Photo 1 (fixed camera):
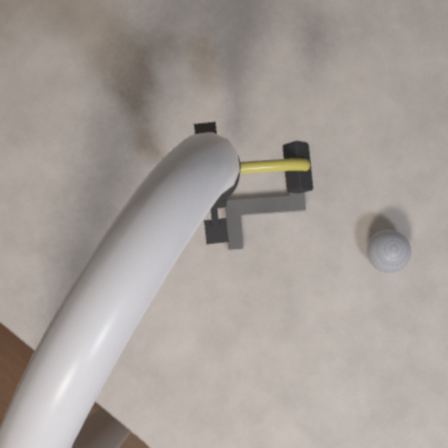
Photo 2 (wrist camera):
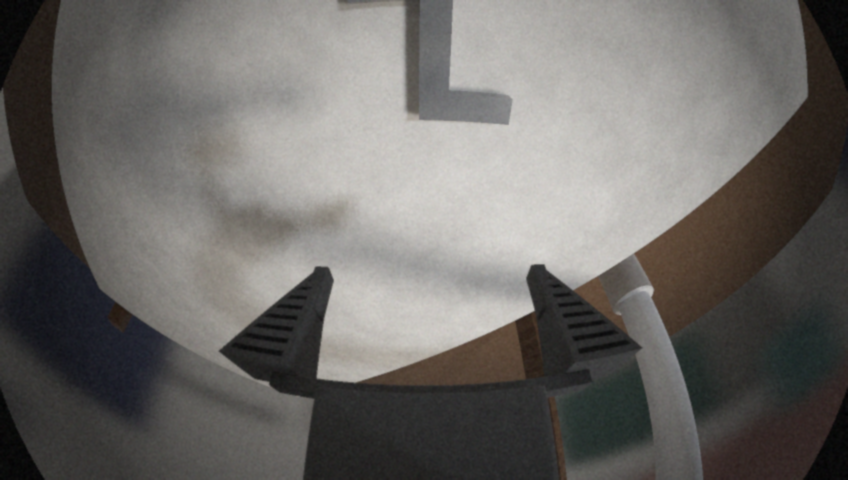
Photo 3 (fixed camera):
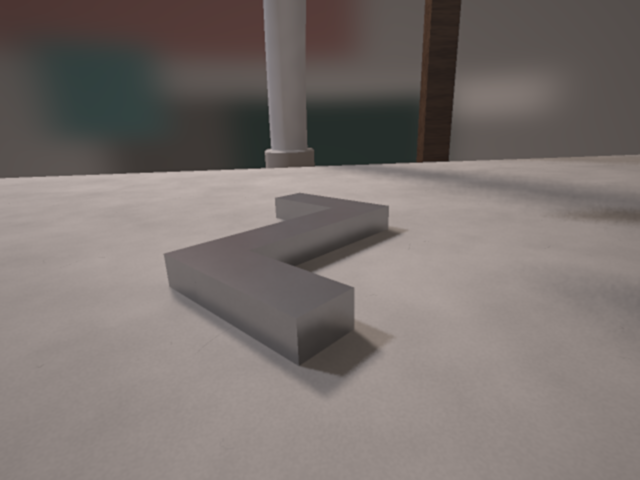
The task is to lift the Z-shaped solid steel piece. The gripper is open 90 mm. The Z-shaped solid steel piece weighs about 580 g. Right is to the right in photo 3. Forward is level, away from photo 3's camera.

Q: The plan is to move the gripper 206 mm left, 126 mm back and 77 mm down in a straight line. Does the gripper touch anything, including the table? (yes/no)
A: no
